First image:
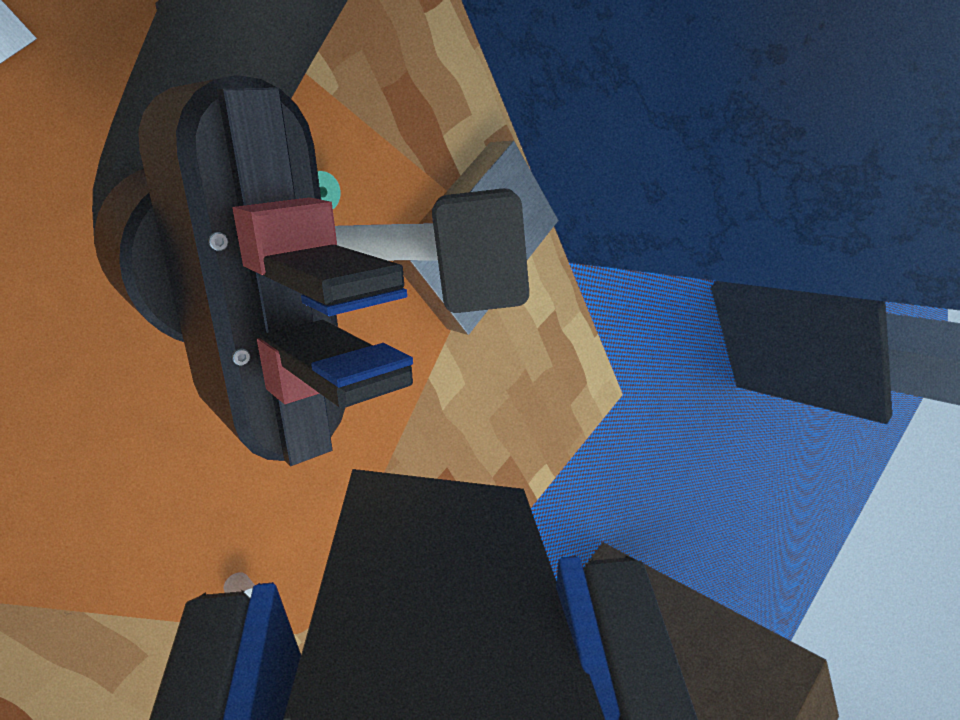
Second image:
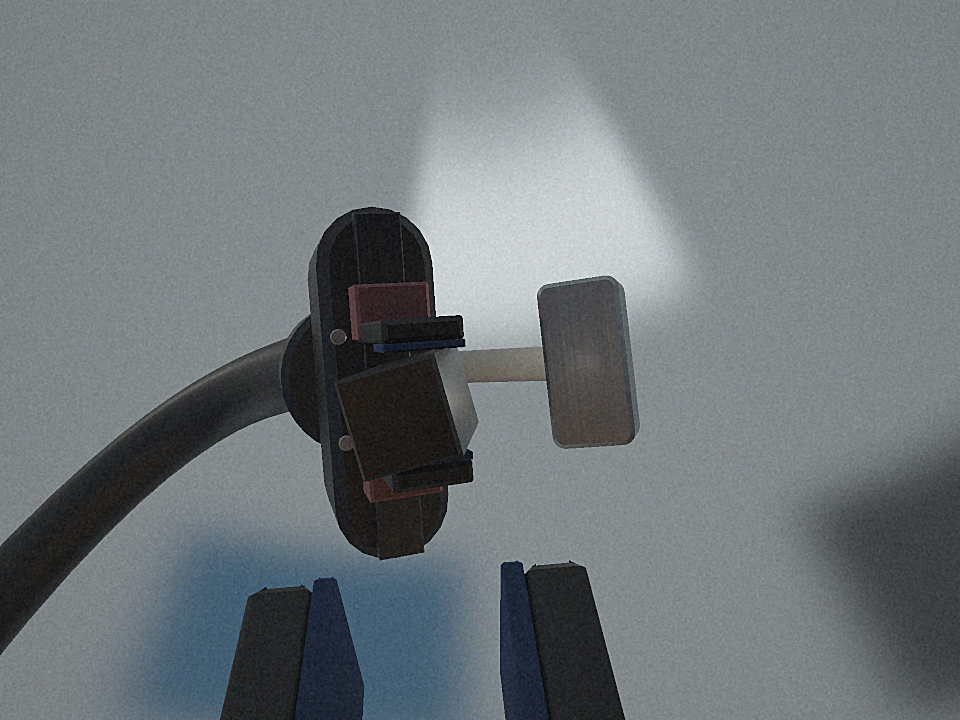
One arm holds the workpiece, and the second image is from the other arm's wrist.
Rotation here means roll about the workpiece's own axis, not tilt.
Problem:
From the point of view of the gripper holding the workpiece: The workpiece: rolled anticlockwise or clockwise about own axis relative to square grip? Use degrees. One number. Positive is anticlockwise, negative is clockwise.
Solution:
-12.2
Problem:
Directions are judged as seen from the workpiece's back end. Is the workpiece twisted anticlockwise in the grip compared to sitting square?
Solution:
No
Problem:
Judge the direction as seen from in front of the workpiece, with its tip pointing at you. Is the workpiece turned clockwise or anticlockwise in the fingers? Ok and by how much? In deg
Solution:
Anticlockwise, 12.2°
